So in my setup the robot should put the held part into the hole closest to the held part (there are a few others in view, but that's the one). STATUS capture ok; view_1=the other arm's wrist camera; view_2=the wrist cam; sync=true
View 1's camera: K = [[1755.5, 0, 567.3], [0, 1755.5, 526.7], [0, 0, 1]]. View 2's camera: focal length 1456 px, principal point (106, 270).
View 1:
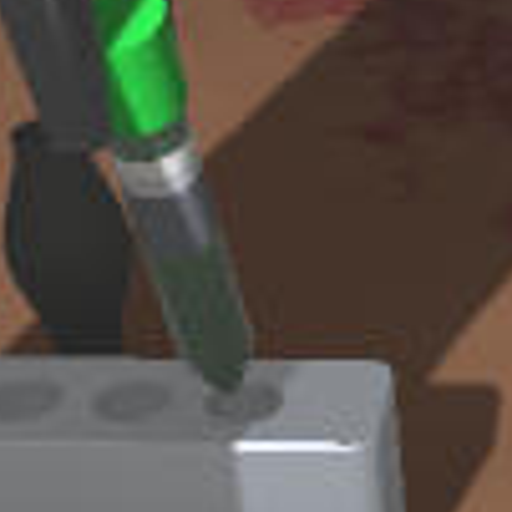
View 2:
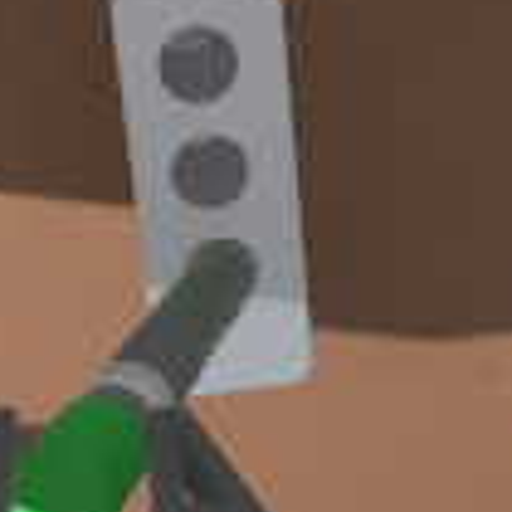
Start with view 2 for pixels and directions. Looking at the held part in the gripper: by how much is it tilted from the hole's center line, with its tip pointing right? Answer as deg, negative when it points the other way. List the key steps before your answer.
Tip at (237, 256)
50 mm back along its center line: (130, 403)
If it were straight, that would be at (273, 402)
The difference has a component of 140.0 px left
At about 7.64 px/mm, that's 140.0 / 7.64 = 18.3 mm
Its back end leans asin(18.3 / 50) = 21° that way, so its tip points right
So: 21
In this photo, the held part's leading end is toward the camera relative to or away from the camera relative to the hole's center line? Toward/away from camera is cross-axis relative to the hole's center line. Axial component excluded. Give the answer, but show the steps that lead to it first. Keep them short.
View 2: tip at (237, 256), hole at (221, 273)
View 1: tip at (229, 389), hole at (244, 402)
Let g be the gap along the axis, d the offset away from view 2's camera, and s the offset to the right in view 2
s ≈ 3.1 mm
In view 2 it looks -2.0 mm out along the axis: 0.4 g + 0.92 d - 0.02 s = -2.0
In view 1 it looks 2.3 mm out along the axis: 0.86 g - 0.08 d + 0.51 s = 2.3
Solving: g = 0.6 mm, d = -2.4 mm
So: Toward
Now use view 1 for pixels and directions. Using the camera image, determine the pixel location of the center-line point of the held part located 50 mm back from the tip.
(156, 160)
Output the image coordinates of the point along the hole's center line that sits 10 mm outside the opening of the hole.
(236, 346)
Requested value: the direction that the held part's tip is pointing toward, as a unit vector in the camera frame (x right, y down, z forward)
[0.03, 0.54, 0.84]
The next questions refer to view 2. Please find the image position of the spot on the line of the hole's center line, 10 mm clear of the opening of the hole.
(226, 297)
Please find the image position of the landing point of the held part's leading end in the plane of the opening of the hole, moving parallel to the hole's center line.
(237, 255)
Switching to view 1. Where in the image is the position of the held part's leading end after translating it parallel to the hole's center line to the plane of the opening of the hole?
(230, 392)
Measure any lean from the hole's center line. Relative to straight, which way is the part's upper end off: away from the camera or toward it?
Its upper end is off toward the camera.
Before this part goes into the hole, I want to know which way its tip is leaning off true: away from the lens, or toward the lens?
Away from the lens
